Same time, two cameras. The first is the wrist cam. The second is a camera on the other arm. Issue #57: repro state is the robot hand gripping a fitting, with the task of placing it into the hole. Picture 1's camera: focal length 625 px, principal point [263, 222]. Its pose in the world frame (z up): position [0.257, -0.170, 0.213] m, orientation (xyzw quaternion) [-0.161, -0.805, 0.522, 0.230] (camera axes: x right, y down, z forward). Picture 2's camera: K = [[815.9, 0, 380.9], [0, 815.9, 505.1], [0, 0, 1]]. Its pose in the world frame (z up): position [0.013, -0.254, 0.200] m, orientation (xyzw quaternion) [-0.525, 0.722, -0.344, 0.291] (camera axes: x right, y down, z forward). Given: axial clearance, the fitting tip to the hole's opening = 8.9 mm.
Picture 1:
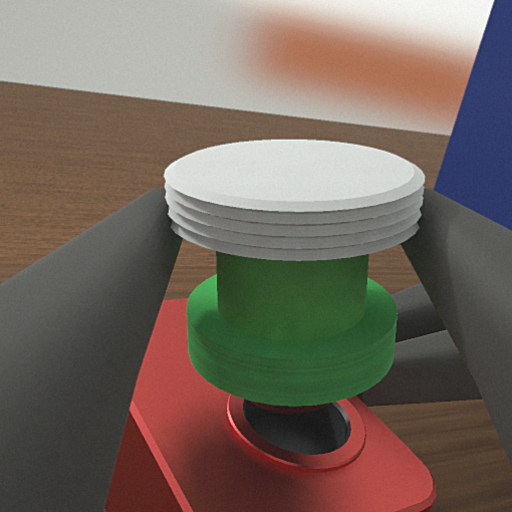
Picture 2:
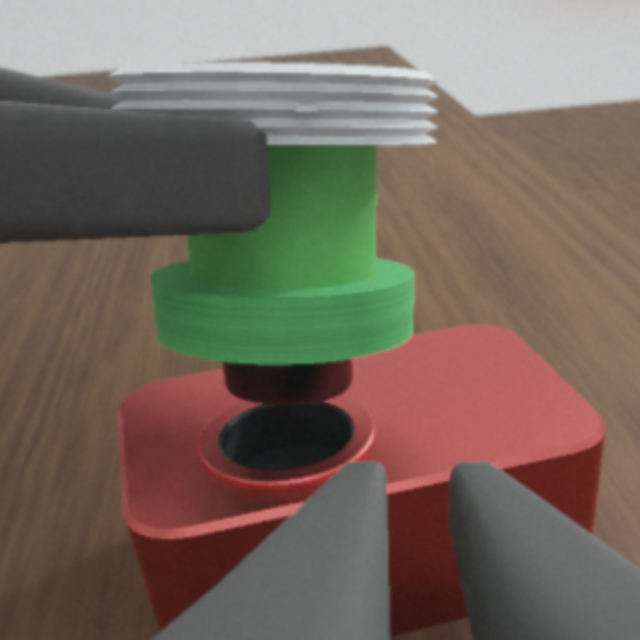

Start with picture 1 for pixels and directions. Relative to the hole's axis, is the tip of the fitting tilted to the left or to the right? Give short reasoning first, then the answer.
Tip at [289, 383]
50 mm back along its center line: [292, 198]
If it were straight, that would be at [337, 203]
The difference has a component of 44.0 px to the left
At about 4.36 px/mm, that's 44.0 / 4.36 = 10.1 mm
Its back end leans asin(10.1 / 50) = 12° that way, so its tip points to the right
Answer: right

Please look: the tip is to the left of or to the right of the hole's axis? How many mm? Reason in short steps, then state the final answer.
Tip at [289, 383], hole at [297, 414]
Gap along the axis ≈ 8.9 mm
Pushed straight in, it lands at [282, 411]
Its miss has a component of 15.2 px to the left
Scale that way ≈ 3.84 px/mm
Offset = 15.2 / 3.84 = 4.0 mm
Answer: 4.0 mm left

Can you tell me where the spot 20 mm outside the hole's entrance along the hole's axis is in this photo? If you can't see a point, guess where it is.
[314, 350]

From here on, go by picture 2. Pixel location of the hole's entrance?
[286, 432]

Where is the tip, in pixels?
[289, 386]

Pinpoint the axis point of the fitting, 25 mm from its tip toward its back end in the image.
[283, 262]

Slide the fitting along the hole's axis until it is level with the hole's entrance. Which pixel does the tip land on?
[294, 422]

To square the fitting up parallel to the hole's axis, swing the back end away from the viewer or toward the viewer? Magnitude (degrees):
10 degrees toward
